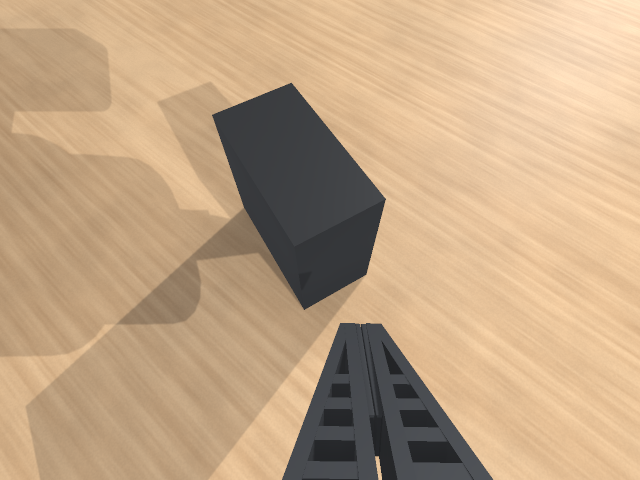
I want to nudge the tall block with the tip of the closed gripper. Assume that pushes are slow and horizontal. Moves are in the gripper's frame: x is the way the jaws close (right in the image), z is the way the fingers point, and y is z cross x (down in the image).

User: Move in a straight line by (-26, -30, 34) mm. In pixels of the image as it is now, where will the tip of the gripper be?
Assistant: (277, 204)

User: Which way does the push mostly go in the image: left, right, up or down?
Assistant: up

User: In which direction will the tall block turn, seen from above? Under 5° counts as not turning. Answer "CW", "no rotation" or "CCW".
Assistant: CW
